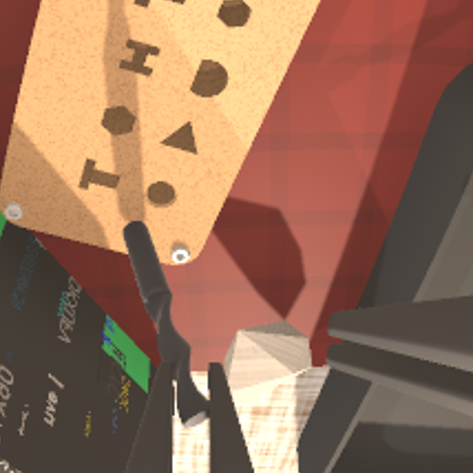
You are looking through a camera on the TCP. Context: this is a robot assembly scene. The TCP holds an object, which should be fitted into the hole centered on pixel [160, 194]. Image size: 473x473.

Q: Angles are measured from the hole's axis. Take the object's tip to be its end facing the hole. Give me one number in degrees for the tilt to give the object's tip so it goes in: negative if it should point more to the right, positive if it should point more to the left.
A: -14.5°
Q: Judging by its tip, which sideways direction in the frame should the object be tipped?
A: Right
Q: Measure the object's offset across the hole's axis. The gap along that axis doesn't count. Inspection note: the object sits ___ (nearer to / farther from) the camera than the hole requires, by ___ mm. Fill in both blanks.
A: Farther from, 11.8 mm
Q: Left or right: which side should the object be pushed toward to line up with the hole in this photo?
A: right
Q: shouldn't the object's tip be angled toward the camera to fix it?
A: yes
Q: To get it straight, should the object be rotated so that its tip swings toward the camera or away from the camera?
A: Toward the camera
